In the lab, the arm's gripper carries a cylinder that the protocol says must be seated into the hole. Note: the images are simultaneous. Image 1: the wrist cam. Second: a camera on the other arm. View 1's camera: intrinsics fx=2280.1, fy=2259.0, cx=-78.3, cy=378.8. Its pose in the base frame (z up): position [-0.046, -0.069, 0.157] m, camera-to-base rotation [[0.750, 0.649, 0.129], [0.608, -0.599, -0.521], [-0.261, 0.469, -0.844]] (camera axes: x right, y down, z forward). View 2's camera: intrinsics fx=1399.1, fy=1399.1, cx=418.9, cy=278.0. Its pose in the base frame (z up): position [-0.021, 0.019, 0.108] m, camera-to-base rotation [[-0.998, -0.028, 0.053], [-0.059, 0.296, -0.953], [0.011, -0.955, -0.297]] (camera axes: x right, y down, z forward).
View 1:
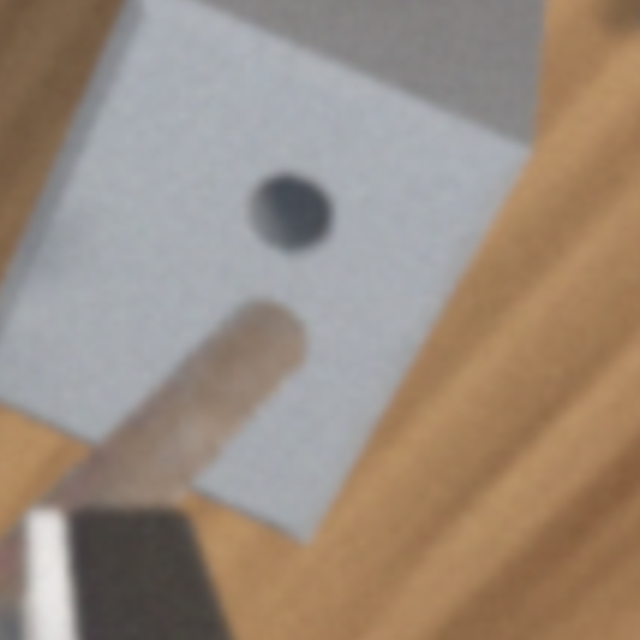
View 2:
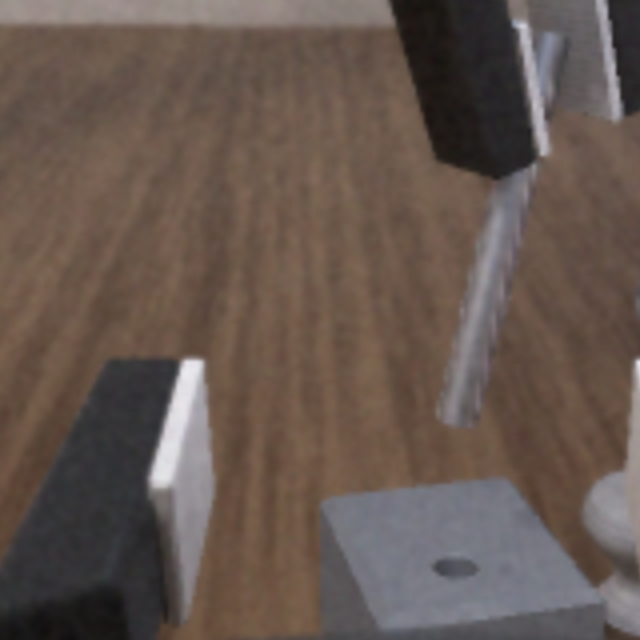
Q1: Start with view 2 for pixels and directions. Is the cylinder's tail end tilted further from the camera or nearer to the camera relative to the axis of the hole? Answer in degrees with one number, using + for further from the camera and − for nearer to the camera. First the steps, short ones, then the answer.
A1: If it were straight, the cylinder would be seen about 67° from end-on
It's seen about 77° from end-on
Its tail end leans 77 - 67 = 10° further from the camera, so its tip points nearer to the camera
Answer: 10

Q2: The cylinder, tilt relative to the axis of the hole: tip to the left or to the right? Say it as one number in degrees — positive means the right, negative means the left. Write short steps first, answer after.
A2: Tip at (456, 421)
30 mm back along its center line: (521, 149)
If it were straight, that would be at (462, 147)
The difference has a component of 60.7 px to the right
At about 9.71 px/mm, that's 60.7 / 9.71 = 6.3 mm
Its tail end leans asin(6.3 / 30) = 12° that way, so its tip points to the left
Answer: -12

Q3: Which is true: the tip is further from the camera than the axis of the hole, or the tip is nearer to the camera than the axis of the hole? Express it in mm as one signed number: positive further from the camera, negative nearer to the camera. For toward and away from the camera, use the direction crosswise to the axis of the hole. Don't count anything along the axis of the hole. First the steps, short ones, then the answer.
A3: View 2: tip at (456, 421), hole at (455, 565)
View 1: tip at (267, 338), hole at (287, 216)
Let g be the gap along the axis, d the offset away from view 2's camera, and s the offset to the right in view 2
s ≈ -0.2 mm
In view 2 it looks 15.2 mm out along the axis: 0.88 g + 0.48 d = 15.2
In view 1 it looks 6.6 mm out along the axis: 0.42 g + 0.81 d - 0.41 s = 6.6
Solving: g = 18.0 mm, d = -1.3 mm
Answer: -1.3
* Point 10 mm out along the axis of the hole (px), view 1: (265, 287)
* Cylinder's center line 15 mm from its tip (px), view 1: (144, 464)
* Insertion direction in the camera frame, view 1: [0.26, -0.47, 0.84]
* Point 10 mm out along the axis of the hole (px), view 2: (457, 484)
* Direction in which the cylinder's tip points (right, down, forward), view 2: [-0.23, 0.97, 0.13]
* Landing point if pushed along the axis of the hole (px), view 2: (453, 571)
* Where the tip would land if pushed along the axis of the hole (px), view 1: (307, 202)

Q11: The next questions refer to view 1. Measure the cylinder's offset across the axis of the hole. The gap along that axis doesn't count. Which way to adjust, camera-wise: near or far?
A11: Far.

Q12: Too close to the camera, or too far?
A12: Too close.

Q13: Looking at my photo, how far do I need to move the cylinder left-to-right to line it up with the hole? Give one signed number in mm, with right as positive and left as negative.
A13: -0.9 mm

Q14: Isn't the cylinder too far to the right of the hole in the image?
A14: Yes
